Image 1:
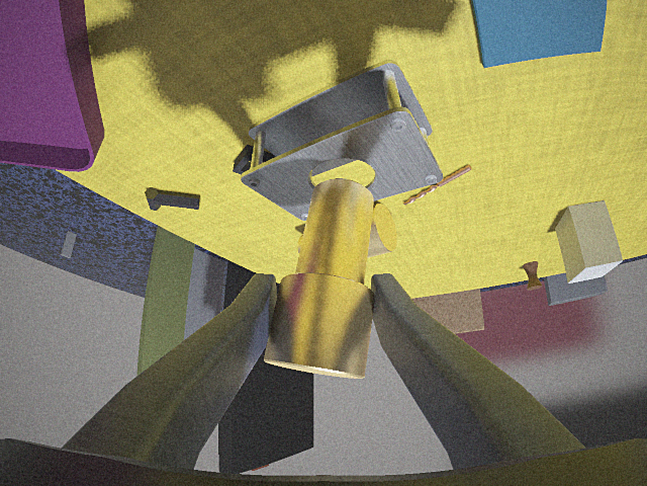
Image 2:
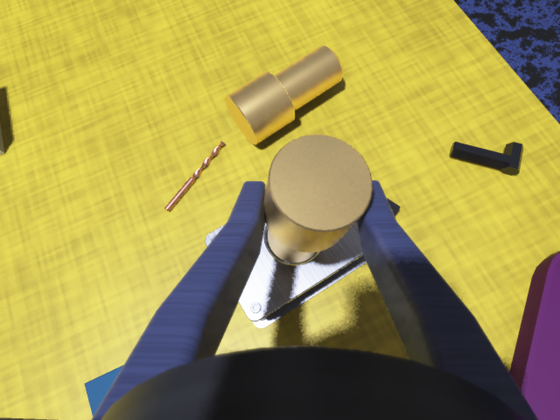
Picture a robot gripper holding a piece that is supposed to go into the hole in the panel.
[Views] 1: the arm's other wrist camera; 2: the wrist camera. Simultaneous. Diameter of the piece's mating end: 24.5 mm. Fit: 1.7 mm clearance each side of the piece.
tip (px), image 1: (343, 193)
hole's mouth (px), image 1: (342, 179)
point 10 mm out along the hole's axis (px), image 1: (343, 199)
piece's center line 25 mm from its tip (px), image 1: (334, 250)
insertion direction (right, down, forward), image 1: [0.00, -0.92, 0.39]
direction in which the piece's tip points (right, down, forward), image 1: [0.16, -0.89, 0.42]
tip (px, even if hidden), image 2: (293, 237)
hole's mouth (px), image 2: (294, 235)
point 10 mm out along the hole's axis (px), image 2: (293, 229)
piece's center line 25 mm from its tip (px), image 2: (301, 221)
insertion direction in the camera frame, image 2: [0.07, 0.37, 0.93]
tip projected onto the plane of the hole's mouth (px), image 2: (294, 243)
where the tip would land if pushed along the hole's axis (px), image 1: (342, 174)
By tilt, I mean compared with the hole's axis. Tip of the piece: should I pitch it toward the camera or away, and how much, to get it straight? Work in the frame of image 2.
Toward, 4°
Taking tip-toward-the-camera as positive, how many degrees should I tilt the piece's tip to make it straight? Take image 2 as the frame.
4 degrees
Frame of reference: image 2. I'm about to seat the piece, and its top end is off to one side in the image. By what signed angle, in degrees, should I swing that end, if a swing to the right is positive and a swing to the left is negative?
-9°
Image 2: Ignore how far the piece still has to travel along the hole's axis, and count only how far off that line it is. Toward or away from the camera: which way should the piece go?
Away from the camera
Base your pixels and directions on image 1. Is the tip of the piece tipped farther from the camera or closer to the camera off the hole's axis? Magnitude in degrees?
3° farther
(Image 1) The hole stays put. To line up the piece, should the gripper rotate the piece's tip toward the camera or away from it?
Rotate the tip 3° toward the camera.
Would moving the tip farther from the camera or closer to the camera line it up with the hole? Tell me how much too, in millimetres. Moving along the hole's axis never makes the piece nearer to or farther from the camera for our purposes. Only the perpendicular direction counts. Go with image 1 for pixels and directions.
4.0 mm farther
